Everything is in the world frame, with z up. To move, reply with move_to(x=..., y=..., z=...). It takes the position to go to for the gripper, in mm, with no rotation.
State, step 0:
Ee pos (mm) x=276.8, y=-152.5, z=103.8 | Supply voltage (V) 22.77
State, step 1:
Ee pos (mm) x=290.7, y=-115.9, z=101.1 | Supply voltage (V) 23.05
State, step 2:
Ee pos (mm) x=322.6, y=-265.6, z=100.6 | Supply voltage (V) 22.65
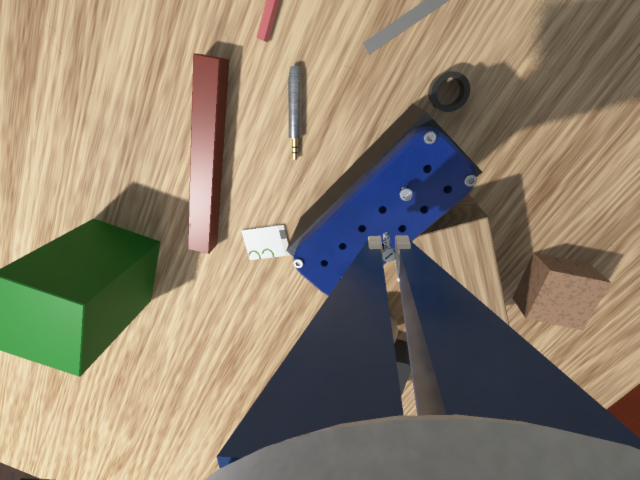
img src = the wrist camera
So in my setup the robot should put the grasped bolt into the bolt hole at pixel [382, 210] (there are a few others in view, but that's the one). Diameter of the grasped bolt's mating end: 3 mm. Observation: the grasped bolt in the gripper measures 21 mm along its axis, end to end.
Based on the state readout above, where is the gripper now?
x=322.6, y=-265.6, z=100.6

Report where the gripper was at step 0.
x=276.8, y=-152.5, z=103.8
